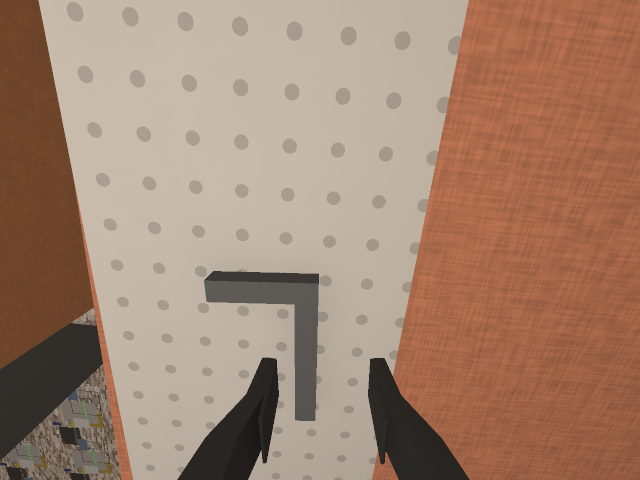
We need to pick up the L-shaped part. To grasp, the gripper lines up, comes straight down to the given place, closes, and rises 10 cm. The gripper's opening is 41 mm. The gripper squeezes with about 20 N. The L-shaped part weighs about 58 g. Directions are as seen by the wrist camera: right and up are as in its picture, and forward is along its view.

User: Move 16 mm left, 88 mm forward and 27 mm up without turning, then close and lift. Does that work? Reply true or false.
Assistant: false
